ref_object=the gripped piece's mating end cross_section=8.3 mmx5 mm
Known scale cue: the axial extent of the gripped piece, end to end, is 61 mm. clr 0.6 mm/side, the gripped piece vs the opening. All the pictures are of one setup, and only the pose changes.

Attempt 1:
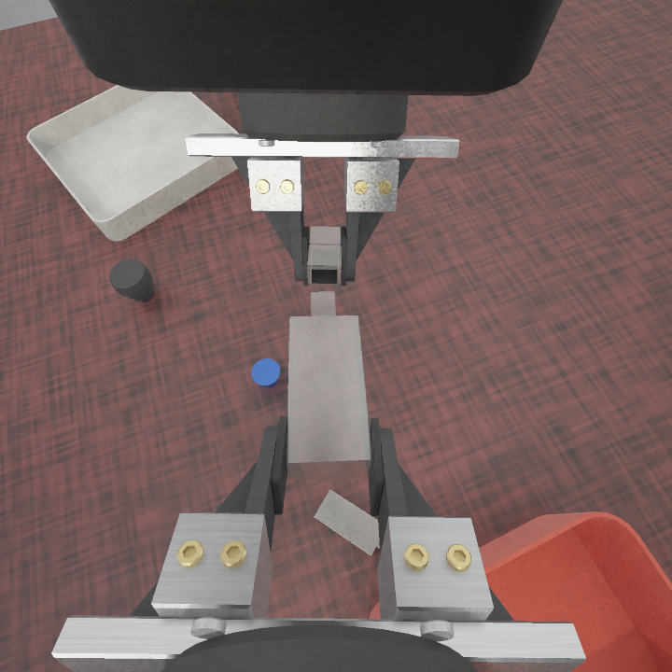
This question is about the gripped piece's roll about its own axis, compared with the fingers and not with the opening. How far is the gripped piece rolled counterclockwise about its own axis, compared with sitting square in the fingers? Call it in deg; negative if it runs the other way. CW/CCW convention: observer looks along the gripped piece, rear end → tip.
-1
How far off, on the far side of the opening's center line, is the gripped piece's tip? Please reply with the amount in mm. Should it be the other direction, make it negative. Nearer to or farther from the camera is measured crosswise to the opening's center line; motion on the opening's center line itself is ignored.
+1.4
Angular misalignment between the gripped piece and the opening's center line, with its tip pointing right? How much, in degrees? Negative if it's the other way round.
-3
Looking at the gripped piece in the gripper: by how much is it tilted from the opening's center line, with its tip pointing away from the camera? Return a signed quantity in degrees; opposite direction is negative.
-15
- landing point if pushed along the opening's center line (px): (323, 279)

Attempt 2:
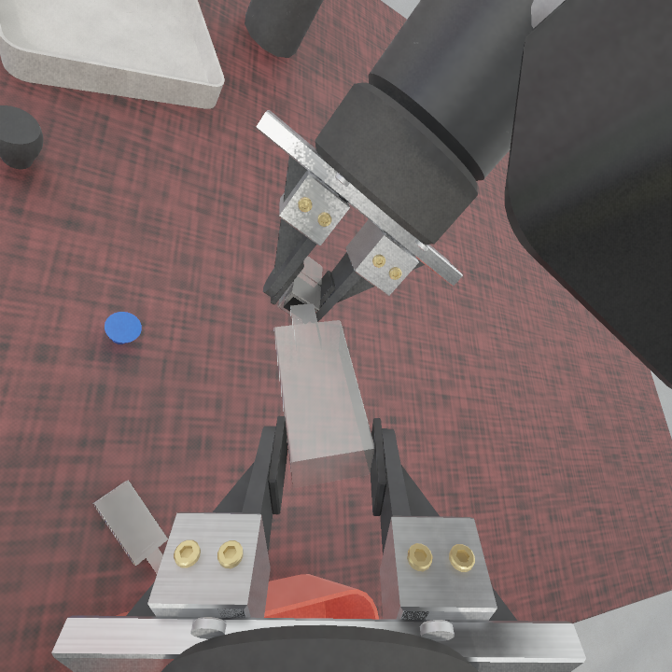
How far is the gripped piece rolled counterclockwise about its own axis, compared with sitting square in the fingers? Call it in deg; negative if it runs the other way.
-1
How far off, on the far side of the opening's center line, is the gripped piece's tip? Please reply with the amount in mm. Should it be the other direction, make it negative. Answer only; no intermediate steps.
-1.4
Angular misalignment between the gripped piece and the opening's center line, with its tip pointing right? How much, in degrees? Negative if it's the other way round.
-13
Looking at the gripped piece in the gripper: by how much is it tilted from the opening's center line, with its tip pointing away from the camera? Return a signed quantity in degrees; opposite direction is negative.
-8
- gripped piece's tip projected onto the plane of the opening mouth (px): (302, 306)

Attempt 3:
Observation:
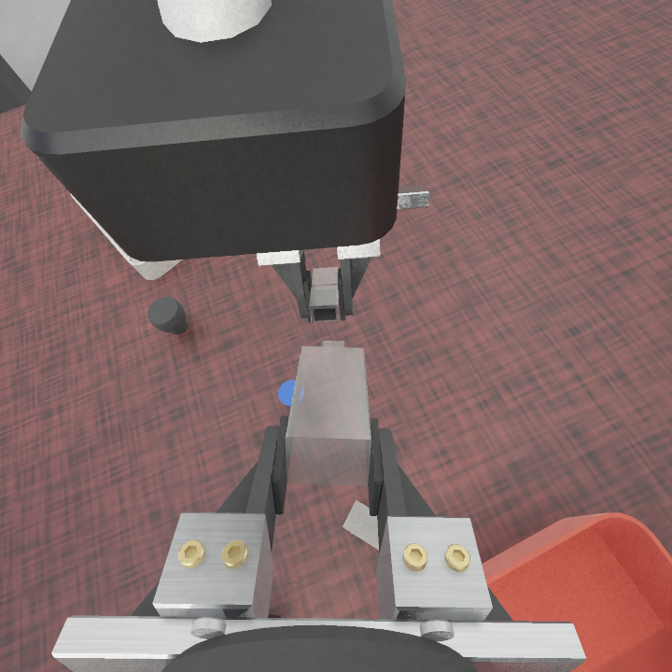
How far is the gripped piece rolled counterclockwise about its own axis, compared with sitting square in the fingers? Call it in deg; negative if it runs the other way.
0
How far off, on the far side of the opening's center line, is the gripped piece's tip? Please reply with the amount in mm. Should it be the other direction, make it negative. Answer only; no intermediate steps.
+0.5
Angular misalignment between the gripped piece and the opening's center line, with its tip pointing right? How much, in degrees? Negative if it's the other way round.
+1
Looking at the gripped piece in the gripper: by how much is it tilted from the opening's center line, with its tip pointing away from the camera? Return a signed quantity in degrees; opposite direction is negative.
+11
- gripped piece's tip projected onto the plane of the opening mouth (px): (334, 315)

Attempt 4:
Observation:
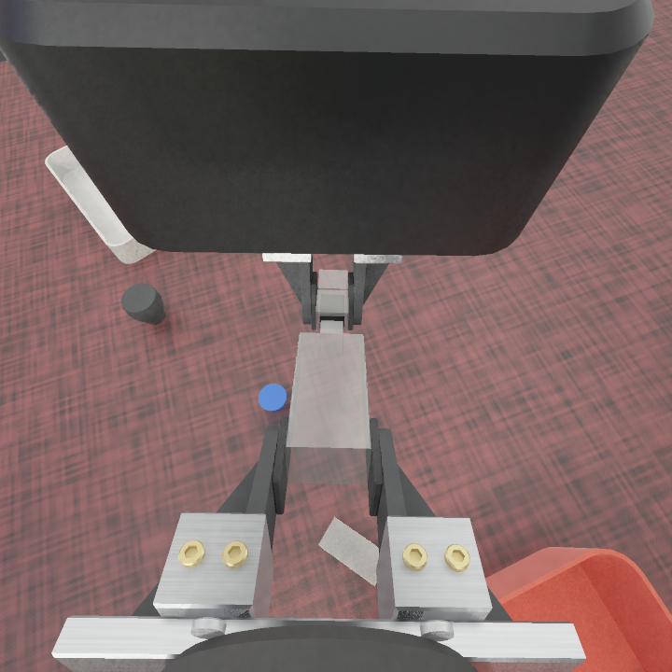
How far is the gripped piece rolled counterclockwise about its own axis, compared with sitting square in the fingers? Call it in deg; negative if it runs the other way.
0
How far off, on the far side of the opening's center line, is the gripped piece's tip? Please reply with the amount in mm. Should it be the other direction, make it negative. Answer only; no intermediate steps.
0.0
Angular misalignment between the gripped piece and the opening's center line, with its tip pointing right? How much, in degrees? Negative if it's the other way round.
0
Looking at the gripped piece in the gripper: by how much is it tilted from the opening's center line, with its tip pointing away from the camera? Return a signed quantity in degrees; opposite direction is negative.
0
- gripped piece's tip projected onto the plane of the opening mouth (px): (331, 322)
